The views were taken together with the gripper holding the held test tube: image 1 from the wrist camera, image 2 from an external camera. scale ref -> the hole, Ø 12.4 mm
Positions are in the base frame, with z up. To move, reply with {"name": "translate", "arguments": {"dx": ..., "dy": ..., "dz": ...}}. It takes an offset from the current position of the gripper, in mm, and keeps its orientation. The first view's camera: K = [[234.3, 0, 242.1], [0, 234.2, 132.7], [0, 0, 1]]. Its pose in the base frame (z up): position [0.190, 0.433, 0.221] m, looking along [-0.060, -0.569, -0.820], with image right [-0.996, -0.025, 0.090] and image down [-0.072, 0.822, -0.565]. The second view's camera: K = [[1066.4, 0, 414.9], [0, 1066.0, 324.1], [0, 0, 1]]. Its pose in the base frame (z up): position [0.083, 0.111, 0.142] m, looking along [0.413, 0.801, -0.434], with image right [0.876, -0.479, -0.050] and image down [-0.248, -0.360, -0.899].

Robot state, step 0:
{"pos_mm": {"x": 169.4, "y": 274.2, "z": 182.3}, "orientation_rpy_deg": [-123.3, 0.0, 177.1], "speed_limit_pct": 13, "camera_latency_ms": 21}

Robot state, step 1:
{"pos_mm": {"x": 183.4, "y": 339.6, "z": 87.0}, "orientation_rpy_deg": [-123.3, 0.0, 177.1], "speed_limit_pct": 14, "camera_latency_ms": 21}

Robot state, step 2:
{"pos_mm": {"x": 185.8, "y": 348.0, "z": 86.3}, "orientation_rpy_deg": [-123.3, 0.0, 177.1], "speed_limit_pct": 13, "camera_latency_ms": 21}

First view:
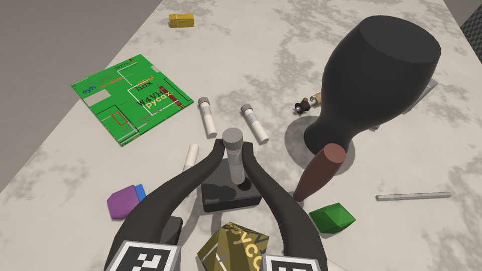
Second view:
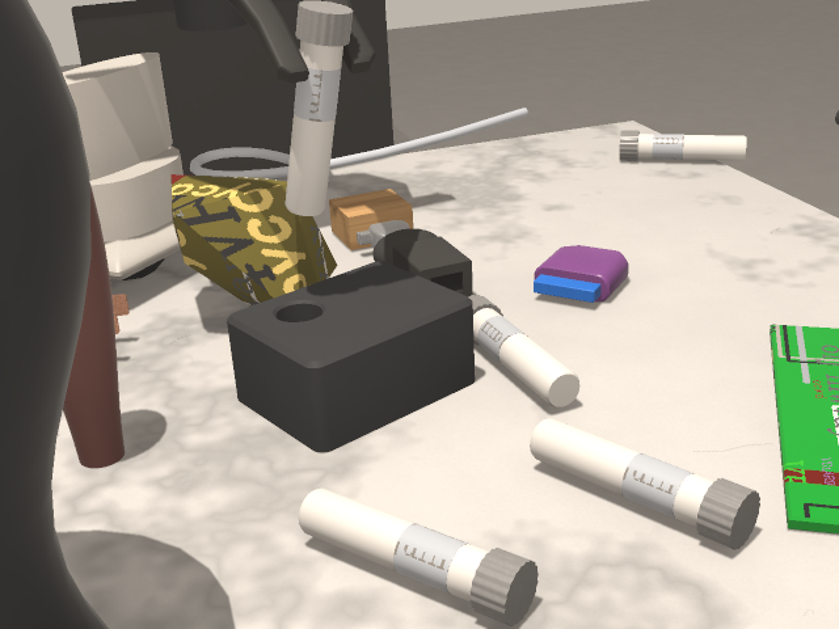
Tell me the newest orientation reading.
[-123.3, 0.0, 177.1]
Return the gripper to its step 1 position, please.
{"name": "translate", "arguments": {"dx": -2.4, "dy": -8.4, "dz": 0.7}}
